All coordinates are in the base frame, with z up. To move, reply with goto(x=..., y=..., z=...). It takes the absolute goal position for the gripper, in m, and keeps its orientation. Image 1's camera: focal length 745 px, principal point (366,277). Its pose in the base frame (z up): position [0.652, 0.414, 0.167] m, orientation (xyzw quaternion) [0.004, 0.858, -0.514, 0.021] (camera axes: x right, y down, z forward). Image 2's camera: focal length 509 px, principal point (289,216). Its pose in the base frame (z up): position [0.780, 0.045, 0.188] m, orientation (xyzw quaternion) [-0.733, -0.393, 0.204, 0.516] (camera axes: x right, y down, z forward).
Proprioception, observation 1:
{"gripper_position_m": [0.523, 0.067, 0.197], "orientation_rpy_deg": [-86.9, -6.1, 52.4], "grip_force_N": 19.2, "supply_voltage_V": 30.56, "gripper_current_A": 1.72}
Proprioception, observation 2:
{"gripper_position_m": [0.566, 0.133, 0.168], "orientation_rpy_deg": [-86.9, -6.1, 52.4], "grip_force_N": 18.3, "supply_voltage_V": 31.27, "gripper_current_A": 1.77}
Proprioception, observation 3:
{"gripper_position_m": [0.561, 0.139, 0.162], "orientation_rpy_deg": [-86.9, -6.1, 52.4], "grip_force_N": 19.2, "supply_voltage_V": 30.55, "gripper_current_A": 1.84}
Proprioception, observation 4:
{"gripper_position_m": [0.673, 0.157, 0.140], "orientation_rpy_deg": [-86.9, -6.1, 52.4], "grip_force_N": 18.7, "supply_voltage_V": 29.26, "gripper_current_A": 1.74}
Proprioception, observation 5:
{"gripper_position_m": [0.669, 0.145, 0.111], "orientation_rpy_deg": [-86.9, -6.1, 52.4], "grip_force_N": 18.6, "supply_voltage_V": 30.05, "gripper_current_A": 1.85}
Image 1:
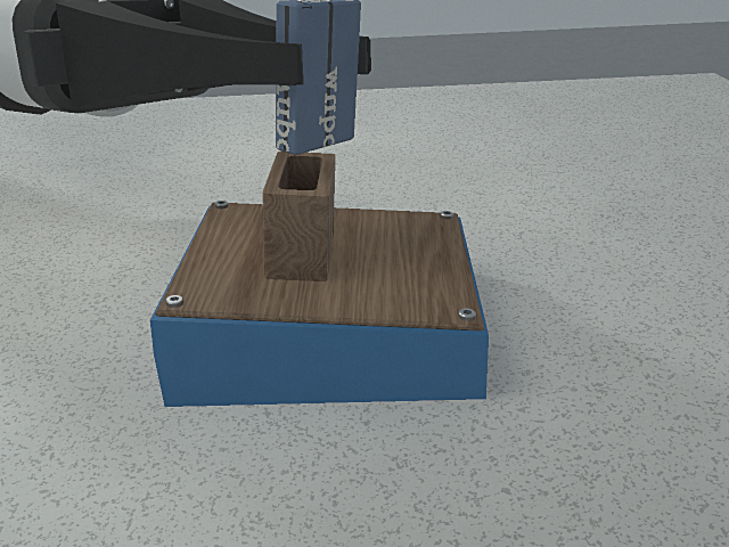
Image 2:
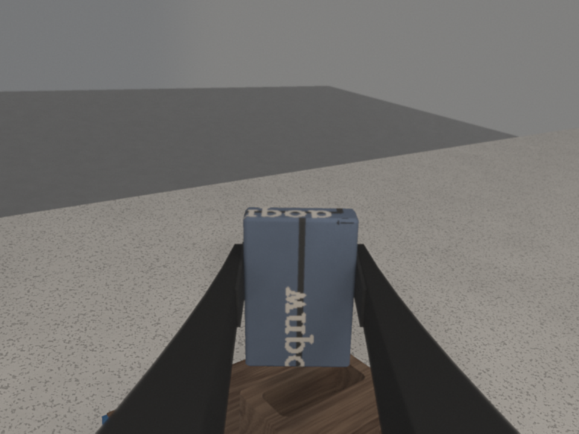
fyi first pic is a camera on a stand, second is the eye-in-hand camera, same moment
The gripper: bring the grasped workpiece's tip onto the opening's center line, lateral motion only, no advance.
goto(x=0.674, y=0.150, z=0.111)
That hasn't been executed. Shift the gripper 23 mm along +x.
goto(x=0.692, y=0.145, z=0.111)
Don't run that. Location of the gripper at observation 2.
[0.566, 0.133, 0.168]
